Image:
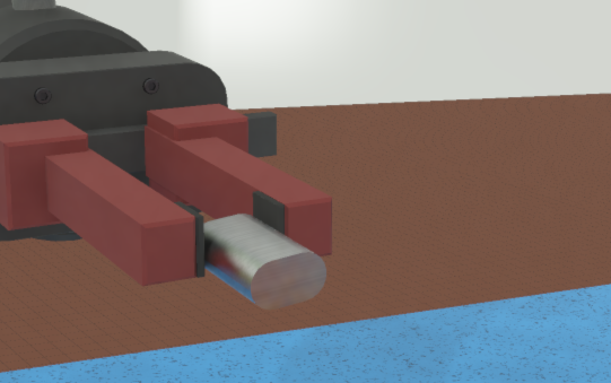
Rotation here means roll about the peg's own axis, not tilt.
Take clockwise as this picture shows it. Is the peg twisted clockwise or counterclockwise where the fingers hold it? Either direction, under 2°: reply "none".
counterclockwise
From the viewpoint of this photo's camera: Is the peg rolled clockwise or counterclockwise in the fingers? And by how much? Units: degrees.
counterclockwise, 5°
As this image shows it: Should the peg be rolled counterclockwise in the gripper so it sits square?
no
